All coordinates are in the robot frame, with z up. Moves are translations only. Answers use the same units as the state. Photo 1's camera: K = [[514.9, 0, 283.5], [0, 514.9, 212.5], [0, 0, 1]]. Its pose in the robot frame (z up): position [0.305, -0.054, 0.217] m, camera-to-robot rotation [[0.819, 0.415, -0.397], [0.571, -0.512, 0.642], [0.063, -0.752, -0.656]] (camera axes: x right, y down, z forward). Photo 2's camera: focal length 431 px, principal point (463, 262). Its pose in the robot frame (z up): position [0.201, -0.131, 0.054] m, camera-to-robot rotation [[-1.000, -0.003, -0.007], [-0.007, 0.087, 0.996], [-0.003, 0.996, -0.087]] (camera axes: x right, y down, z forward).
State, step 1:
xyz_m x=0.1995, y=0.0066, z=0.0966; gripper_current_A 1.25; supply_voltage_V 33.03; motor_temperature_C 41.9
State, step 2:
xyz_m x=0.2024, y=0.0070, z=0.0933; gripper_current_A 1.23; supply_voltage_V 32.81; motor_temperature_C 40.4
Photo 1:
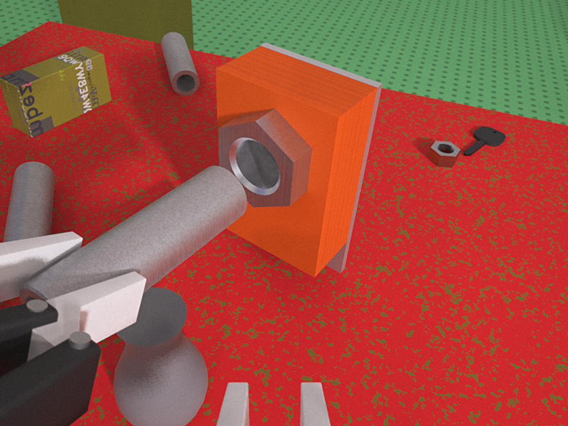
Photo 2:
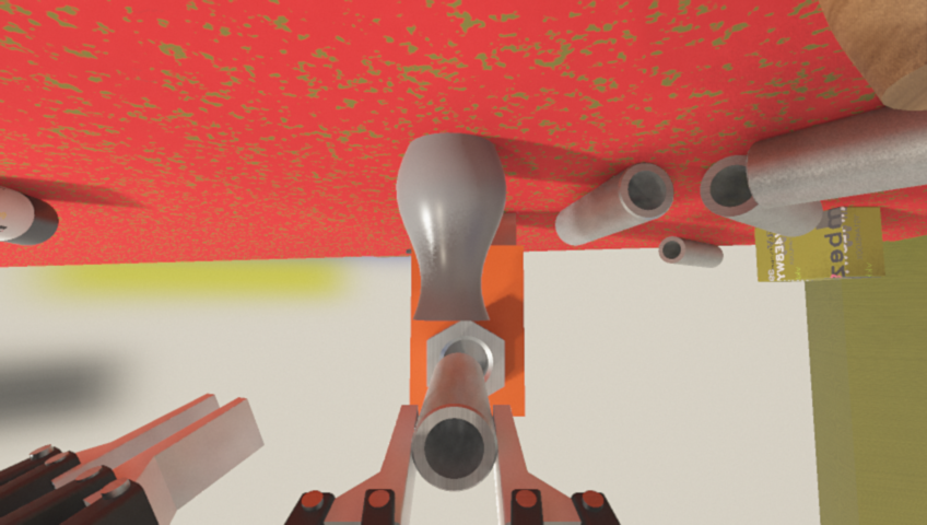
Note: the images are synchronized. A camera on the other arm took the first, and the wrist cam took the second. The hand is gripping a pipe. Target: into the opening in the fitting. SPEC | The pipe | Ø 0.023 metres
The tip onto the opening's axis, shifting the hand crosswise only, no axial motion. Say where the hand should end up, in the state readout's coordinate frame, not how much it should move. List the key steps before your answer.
Now at x=0.2024, y=0.0070, z=0.0933
Move by x=-0.0038, y=0.0000, z=-0.0032
x: 0.2024 - 0.0038 = 0.1986
y: 0.0070 + 0.0000 = 0.0070
z: 0.0933 - 0.0032 = 0.0901
=> x=0.1986, y=0.0070, z=0.0901
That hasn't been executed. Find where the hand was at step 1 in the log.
x=0.1995, y=0.0066, z=0.0966
